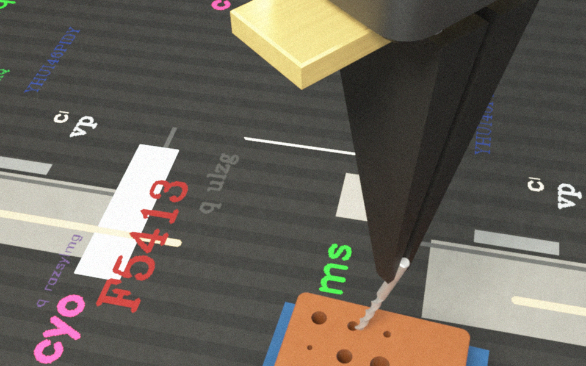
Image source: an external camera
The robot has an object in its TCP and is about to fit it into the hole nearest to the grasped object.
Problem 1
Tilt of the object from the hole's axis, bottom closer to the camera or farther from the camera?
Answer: Farther
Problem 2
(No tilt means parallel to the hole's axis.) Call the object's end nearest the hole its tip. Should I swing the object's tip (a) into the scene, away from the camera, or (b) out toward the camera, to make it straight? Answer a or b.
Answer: b
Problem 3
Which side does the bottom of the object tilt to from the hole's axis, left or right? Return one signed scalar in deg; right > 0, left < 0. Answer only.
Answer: -11
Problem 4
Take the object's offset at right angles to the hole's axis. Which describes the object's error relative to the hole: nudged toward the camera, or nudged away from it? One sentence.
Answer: It's nudged toward the camera.
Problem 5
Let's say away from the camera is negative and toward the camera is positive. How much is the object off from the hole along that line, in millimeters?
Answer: +1.6 mm
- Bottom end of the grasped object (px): (359, 328)
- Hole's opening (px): (352, 325)
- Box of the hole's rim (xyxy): [347, 321, 358, 330]
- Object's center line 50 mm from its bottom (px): (393, 278)
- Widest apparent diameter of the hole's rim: 11 px
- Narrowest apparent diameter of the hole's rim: 10 px
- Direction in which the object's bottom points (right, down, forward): [-0.15, 0.50, 0.86]
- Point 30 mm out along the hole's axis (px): (355, 282)
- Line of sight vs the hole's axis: 31°
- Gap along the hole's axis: 1.6 mm
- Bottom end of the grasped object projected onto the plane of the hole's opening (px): (358, 330)
